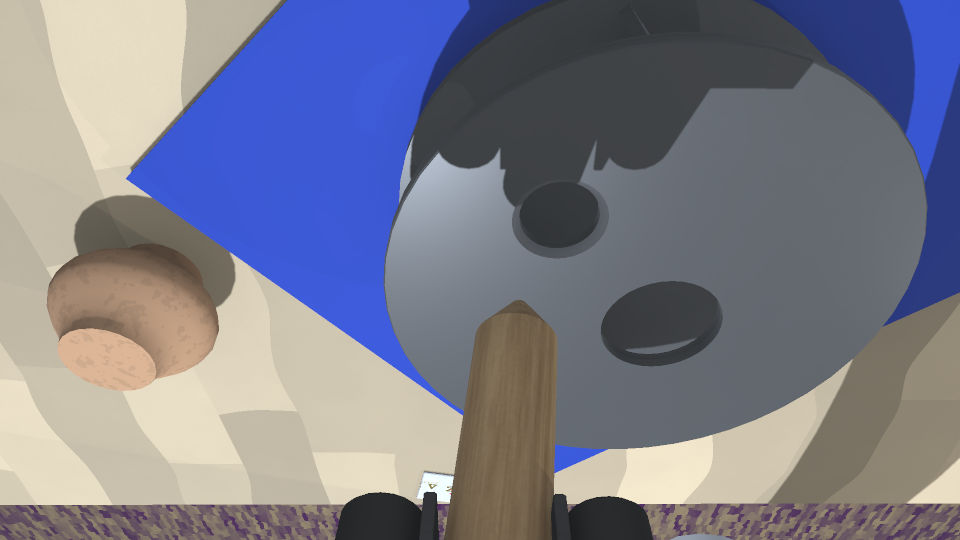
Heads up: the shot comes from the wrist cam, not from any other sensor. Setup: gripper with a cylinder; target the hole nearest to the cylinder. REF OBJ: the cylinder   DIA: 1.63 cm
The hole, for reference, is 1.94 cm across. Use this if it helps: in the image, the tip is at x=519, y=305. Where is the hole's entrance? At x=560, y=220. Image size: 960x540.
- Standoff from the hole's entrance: 26.1 mm
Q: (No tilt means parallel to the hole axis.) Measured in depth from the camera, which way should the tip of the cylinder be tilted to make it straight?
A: Away from the camera
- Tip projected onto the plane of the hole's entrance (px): x=515, y=232
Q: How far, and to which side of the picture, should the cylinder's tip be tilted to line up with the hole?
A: 6° to the left
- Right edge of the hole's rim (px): x=601, y=216
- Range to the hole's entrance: 14.9 cm
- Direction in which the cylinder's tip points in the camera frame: [0.11, -0.68, 0.73]
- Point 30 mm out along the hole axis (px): x=573, y=307
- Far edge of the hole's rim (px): x=562, y=252
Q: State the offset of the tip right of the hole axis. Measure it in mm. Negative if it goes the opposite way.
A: -11.0
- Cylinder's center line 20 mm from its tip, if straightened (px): x=523, y=379
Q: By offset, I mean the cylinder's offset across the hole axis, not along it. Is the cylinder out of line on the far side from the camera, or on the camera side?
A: On the far side from the camera, 1.8 mm.
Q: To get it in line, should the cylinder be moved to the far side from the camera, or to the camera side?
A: To the camera side, 1.8 mm.
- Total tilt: 7°
